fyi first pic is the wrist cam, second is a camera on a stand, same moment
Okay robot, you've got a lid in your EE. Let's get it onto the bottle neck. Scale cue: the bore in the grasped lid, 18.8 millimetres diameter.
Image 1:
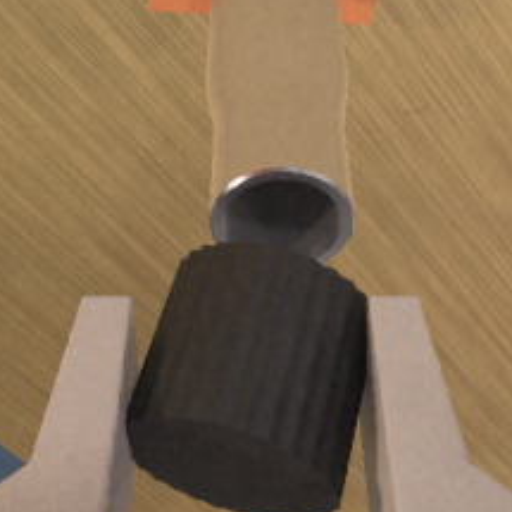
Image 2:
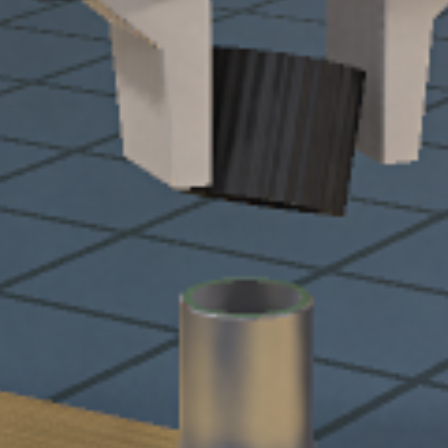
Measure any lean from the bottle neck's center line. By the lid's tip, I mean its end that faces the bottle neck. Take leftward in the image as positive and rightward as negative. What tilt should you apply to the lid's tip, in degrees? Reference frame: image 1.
16°
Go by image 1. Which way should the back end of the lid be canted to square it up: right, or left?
It should be canted right.
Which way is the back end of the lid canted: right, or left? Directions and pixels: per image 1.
It's canted left.
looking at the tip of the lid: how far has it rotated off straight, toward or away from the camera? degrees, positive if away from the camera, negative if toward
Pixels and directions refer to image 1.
-13°
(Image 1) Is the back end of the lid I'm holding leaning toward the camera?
No.
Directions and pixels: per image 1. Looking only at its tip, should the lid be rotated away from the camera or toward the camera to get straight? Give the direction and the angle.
Away from the camera, 13°
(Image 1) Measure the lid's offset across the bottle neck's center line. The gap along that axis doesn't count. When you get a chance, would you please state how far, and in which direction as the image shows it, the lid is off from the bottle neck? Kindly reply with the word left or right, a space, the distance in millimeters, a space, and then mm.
left 1.1 mm
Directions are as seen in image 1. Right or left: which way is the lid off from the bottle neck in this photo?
It's off to the left.
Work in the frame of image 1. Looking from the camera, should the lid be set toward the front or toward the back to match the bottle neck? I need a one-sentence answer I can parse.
It should be set toward the back.
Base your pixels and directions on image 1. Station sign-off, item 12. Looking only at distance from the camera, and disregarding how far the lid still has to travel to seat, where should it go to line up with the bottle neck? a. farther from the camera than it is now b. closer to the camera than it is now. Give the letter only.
a
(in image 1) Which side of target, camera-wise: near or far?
Near.
